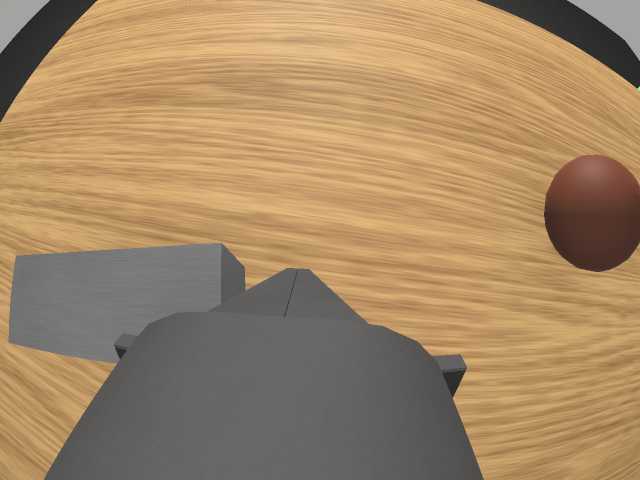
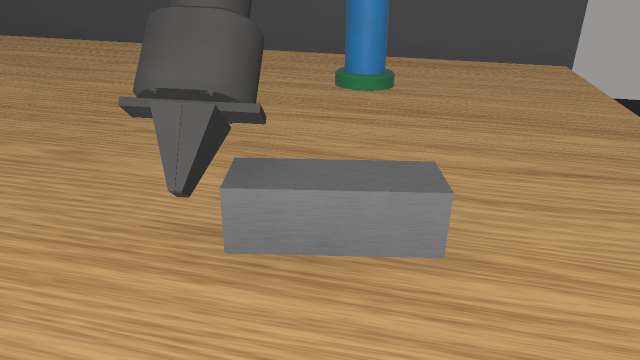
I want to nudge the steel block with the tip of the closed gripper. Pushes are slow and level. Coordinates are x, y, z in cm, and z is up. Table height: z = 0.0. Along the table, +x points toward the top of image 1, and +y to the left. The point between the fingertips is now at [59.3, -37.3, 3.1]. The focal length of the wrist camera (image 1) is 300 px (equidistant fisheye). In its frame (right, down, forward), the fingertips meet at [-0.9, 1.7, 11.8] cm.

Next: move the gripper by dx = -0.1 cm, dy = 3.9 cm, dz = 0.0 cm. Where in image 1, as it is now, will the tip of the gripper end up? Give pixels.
[203, 281]

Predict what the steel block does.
It slides along with almost no turn.
